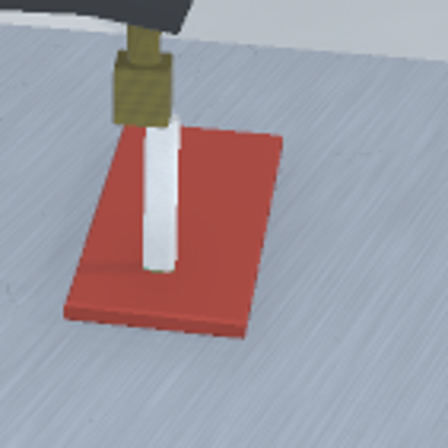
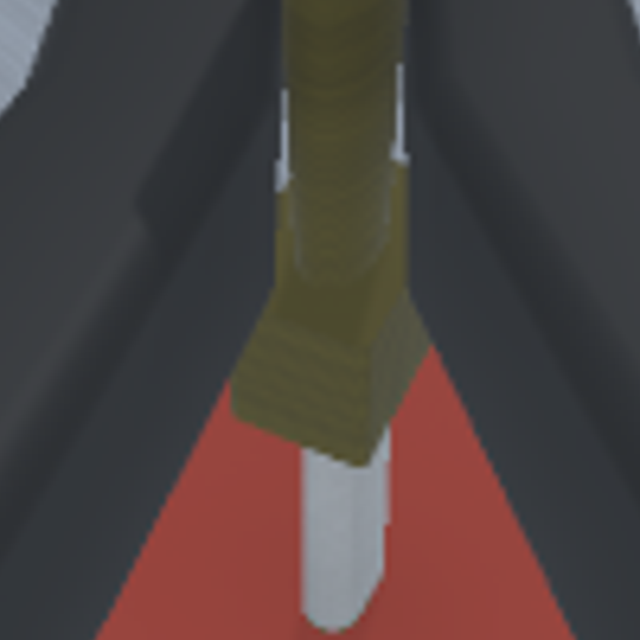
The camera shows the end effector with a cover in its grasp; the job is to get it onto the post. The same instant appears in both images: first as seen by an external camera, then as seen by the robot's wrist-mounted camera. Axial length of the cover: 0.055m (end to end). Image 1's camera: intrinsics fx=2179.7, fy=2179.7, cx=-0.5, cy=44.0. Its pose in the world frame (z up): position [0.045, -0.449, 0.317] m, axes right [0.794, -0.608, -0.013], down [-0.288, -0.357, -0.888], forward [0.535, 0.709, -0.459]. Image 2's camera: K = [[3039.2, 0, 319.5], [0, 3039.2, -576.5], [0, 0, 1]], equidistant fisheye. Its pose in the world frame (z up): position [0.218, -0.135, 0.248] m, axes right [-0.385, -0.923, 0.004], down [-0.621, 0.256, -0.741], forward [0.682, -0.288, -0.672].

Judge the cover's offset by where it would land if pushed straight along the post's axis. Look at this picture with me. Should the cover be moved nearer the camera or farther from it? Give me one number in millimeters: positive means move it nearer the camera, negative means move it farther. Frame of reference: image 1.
-0.7 mm
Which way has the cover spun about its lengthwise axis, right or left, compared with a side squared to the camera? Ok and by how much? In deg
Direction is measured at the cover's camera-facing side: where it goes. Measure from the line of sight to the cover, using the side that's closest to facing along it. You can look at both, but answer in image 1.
Left, 6.5°
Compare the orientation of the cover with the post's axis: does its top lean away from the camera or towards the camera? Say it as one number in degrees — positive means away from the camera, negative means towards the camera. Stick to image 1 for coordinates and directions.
0.2
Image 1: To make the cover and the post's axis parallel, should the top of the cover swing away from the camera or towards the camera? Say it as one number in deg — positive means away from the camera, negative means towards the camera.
-0.2
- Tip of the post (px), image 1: [162, 117]
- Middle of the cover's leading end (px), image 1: [142, 117]
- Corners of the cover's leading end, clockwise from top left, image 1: [117, 106], [172, 110], [168, 129], [112, 125]
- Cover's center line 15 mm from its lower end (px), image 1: [143, 49]
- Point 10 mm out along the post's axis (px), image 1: [163, 72]
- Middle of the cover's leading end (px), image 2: [340, 365]
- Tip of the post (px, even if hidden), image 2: [350, 304]
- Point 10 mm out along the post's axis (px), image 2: [352, 202]
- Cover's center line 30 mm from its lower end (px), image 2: [344, 32]
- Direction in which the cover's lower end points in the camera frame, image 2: [0.00, 0.74, 0.67]
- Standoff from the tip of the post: 0.2 mm
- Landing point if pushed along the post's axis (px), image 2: [340, 367]
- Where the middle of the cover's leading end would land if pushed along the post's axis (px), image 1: [142, 118]
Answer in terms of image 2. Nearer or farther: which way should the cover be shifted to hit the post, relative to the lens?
Farther
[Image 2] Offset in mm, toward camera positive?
3.9 mm
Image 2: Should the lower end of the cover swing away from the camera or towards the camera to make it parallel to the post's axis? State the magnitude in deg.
Towards, 0.1°
